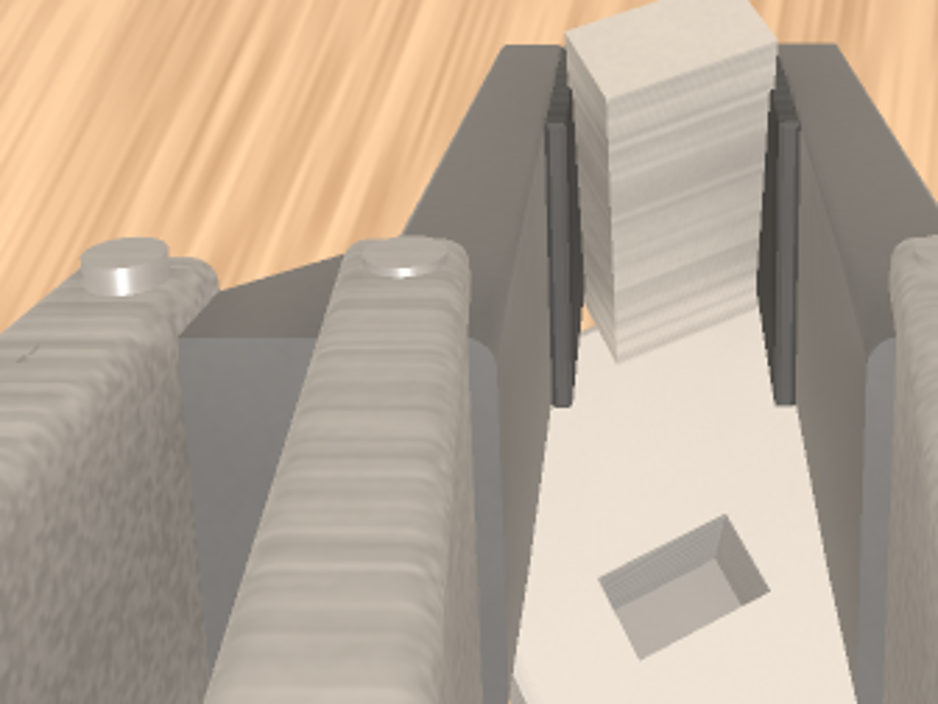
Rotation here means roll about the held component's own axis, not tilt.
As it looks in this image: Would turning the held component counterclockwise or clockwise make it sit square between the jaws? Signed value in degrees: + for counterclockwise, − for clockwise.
-25.0
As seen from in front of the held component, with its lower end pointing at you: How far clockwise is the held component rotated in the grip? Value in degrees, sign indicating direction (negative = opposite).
25.0
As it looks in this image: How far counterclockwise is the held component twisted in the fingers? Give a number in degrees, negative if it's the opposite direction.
25.0
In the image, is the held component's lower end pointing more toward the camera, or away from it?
Away
